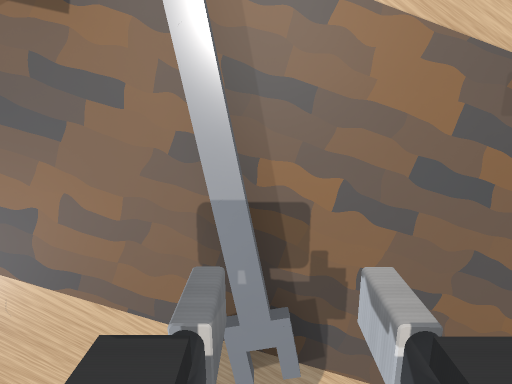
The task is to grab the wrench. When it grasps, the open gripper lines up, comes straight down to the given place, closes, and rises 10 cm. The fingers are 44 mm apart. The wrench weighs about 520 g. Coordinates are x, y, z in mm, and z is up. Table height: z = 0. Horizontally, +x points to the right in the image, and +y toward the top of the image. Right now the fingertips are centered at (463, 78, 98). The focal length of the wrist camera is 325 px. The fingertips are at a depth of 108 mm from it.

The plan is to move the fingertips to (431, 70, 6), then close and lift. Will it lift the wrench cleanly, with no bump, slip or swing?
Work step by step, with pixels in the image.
Open fingertips: (189, 223) and (261, 223)
Their height above the table: 6 mm
Way in: clear.
The fingers overlap it by 6 mm from their tips.
Width at the pads: 23 mm
Once gripped, the pads press on it about 5° from head-on.
Weight: about 520 g
Center of mass: (235, 228), 4 mm horizontally from the middle of where it's gripped
The pads can hold that.
Answer: Yes.

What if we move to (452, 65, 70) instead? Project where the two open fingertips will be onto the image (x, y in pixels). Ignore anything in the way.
(207, 288) and (311, 288)

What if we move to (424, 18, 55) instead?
(162, 353) and (248, 354)
